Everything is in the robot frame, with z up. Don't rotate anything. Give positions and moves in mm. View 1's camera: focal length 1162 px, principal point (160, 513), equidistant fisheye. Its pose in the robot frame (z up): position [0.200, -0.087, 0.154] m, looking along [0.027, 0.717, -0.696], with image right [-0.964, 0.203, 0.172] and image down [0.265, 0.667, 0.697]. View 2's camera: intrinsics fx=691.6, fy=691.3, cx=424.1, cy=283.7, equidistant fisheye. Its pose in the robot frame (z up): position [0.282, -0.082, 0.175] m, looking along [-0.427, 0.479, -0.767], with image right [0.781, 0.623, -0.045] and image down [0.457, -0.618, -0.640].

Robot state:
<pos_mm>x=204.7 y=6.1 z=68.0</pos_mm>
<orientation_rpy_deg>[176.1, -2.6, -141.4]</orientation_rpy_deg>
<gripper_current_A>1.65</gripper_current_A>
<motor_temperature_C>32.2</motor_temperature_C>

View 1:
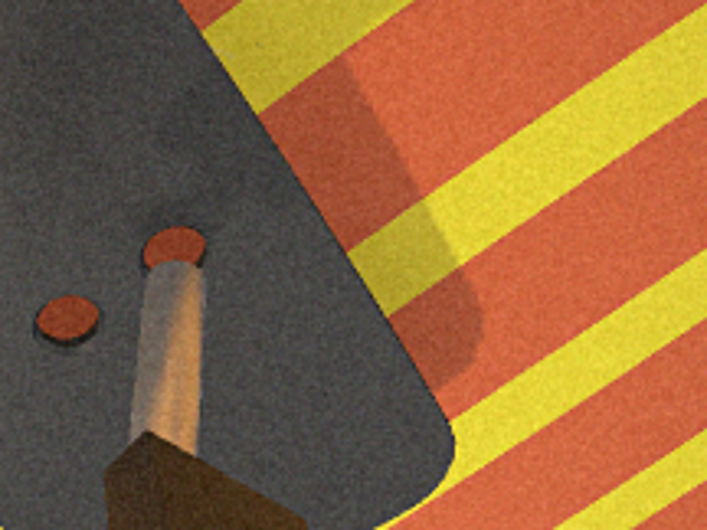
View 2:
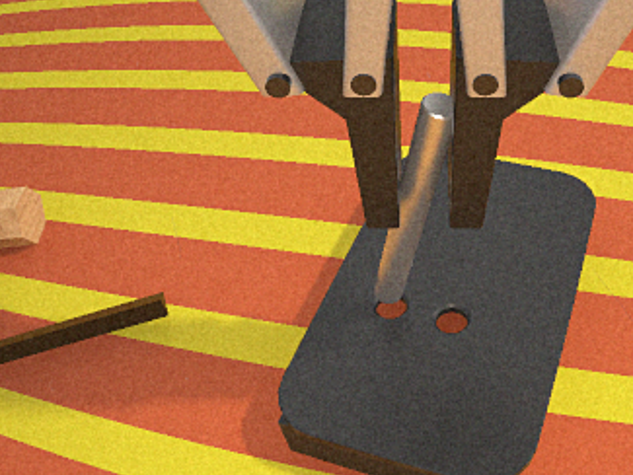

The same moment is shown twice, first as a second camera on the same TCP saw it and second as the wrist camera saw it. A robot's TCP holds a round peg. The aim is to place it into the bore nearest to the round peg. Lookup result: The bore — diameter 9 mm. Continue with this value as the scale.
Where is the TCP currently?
x=204.7 y=6.1 z=68.0

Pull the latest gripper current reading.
1.65 A
